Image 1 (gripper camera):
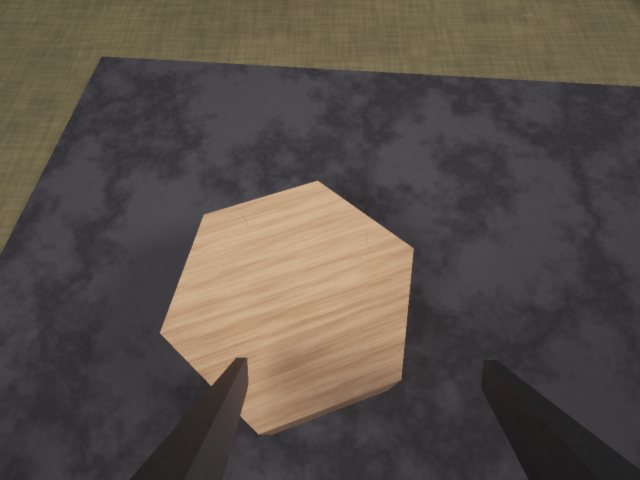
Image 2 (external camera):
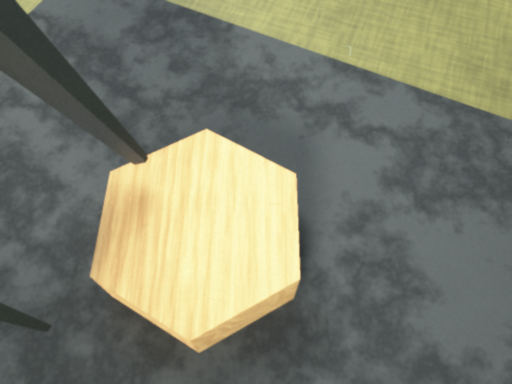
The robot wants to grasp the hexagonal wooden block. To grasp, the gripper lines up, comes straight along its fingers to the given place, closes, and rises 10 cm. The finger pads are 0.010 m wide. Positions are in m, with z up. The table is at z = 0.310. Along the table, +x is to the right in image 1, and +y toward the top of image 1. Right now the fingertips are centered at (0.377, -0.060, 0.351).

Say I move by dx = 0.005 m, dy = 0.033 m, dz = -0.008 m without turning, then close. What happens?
The fingers miss it, and close on air.

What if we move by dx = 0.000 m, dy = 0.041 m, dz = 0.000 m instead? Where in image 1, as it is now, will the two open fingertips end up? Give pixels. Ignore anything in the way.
(258, 239) and (458, 240)

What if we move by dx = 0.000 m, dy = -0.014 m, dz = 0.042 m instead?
(196, 419) and (586, 424)
